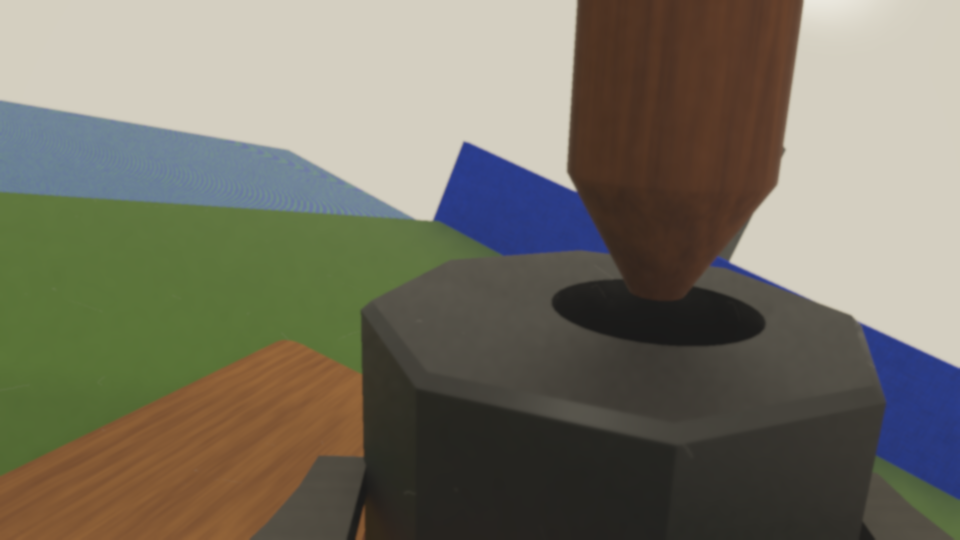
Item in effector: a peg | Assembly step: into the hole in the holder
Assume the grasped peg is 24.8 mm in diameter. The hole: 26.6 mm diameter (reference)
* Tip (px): [656, 292]
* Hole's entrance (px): [654, 307]
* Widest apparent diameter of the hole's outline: 216 px
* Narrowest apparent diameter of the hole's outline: 63 px
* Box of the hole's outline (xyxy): [551, 279, 765, 346]
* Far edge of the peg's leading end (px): [657, 285]
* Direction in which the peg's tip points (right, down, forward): [-0.03, 0.96, 0.27]
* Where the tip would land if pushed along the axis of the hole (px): [654, 307]
